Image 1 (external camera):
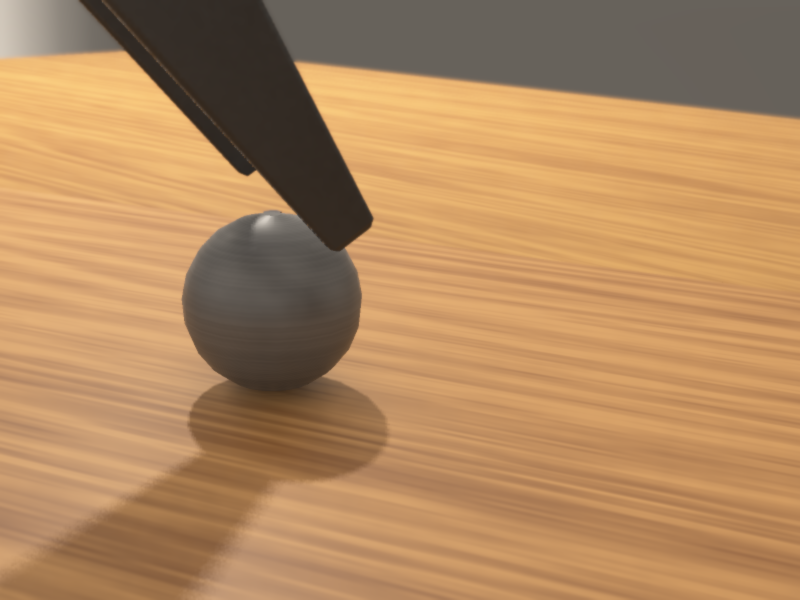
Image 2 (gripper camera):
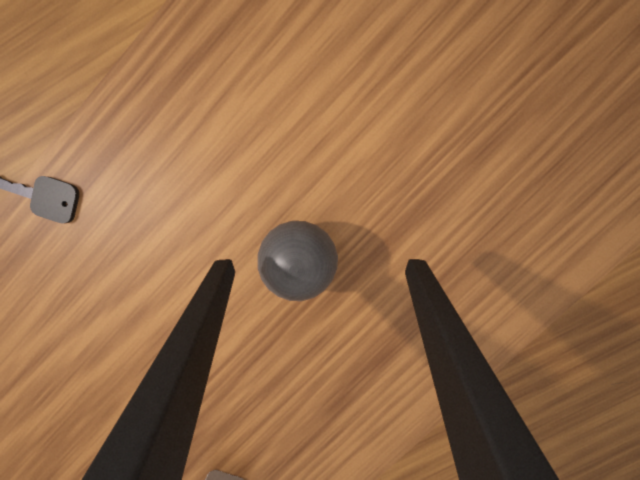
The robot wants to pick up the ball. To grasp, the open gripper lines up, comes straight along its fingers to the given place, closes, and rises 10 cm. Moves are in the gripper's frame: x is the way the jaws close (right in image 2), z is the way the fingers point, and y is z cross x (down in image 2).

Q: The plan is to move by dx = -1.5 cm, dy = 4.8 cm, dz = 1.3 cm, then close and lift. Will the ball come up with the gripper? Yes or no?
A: No
